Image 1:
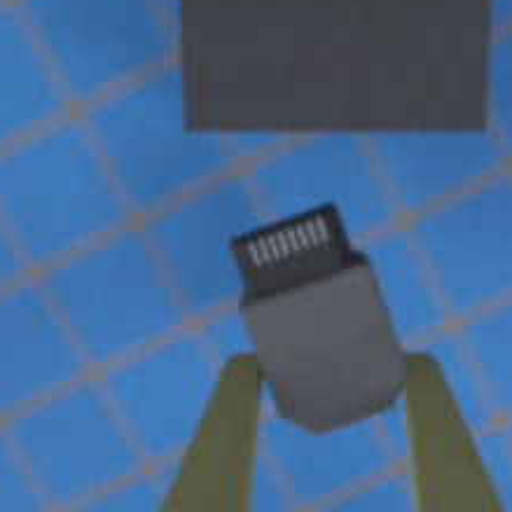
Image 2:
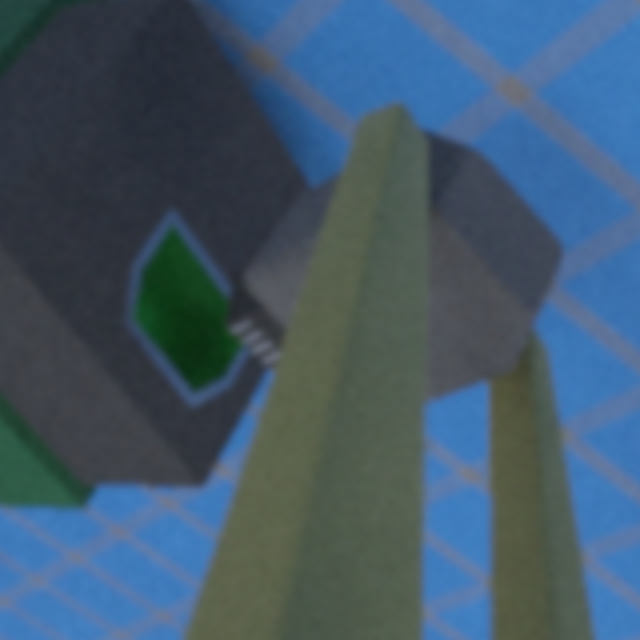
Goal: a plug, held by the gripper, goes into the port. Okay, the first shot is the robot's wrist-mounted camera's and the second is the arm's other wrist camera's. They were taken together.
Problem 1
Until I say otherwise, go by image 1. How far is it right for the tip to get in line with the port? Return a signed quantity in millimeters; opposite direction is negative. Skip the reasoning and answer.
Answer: +1.9

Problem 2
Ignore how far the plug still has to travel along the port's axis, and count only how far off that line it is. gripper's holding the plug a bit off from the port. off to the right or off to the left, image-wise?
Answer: to the left

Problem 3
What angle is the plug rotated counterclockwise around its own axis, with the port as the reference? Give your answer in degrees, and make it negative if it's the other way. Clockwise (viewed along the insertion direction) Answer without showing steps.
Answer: -5

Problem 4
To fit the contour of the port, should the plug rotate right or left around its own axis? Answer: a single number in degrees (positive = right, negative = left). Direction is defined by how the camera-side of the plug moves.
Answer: -5

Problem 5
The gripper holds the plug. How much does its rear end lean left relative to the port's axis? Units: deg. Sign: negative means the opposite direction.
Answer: -19

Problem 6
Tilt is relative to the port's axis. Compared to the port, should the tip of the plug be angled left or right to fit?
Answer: Right.

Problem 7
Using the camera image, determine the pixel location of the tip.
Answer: [282, 223]

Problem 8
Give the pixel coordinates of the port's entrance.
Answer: [293, 130]

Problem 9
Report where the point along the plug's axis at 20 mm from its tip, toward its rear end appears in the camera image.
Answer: [323, 335]

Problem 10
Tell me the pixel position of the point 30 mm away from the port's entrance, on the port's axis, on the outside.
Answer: [295, 314]

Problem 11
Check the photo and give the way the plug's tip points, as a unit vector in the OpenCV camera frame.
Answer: [-0.33, -0.91, -0.24]

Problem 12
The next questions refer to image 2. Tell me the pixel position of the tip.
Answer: [291, 328]

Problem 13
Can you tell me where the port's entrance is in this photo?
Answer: [189, 317]

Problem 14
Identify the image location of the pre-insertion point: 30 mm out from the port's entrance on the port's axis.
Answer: [400, 304]

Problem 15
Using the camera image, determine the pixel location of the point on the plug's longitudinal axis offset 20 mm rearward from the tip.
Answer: [406, 274]

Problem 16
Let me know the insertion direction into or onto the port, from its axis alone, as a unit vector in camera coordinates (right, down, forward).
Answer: [-0.84, 0.11, 0.52]

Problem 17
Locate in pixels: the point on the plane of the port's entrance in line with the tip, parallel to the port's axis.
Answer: [194, 333]

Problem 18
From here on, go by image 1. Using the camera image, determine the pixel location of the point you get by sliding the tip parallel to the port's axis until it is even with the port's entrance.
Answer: [280, 130]

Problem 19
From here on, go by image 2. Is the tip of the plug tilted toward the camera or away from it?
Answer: away

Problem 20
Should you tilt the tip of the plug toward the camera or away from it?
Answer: toward
